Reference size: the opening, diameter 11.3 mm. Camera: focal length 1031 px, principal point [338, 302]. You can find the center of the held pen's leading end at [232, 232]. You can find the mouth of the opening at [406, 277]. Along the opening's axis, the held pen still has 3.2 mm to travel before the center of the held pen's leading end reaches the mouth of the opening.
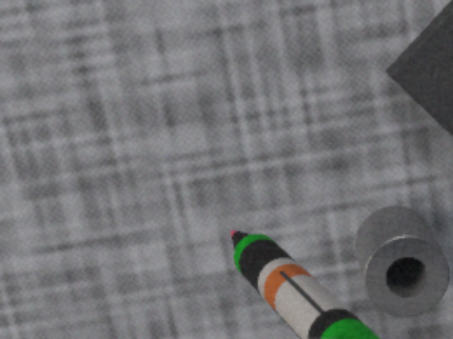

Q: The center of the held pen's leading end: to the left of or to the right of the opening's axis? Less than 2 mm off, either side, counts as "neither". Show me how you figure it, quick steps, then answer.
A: Leading end at [232, 232], opening at [406, 277]
Gap along the axis ≈ 3.2 mm
Pushed straight in, it lands at [233, 228]
Its miss has a component of 165.5 px to the left
Scale that way ≈ 3.84 px/mm
Offset = 165.5 / 3.84 = 43.1 mm
Answer: left

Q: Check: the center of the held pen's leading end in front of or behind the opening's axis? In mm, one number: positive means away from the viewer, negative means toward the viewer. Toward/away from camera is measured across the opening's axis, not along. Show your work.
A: Leading end at [232, 232], opening at [406, 277]
Gap along the axis ≈ 3.2 mm
Pushed straight in, it lands at [233, 228]
Its miss has a component of 71.8 px toward the viewer
Scale that way ≈ 3.67 px/mm
Offset = 71.8 / 3.67 = 19.6 mm
Answer: -19.6

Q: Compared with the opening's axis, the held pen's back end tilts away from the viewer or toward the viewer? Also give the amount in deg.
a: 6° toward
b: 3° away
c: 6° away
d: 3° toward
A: b
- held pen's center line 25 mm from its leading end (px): [260, 260]
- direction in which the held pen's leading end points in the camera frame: [-0.35, -0.32, 0.88]
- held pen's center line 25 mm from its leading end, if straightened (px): [228, 261]
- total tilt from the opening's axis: 17°
